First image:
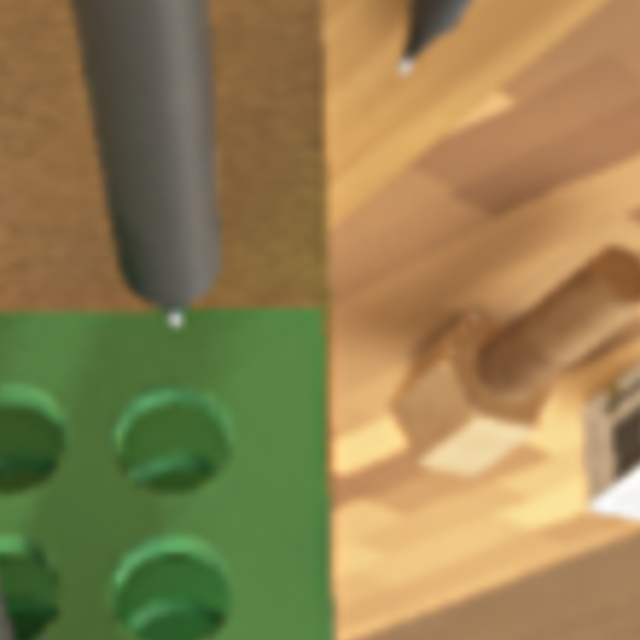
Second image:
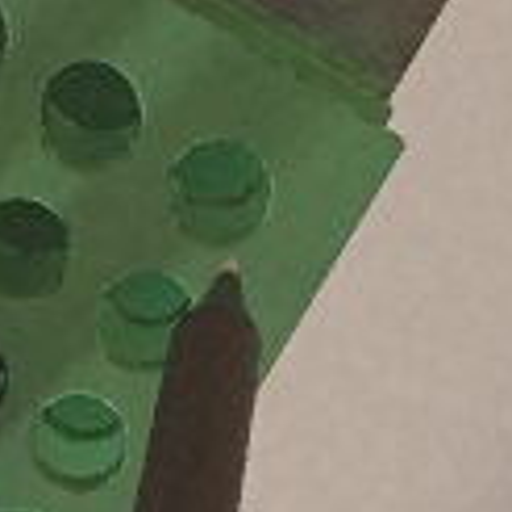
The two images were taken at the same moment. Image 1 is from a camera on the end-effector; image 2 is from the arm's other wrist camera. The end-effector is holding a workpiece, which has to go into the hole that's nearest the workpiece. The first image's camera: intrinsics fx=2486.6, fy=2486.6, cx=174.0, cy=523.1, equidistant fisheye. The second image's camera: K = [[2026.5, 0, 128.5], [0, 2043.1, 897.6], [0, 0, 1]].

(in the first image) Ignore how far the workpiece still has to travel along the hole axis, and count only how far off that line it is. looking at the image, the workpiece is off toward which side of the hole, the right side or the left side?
the right side
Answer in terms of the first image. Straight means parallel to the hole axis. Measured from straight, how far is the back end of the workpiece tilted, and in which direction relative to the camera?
11°, toward the camera
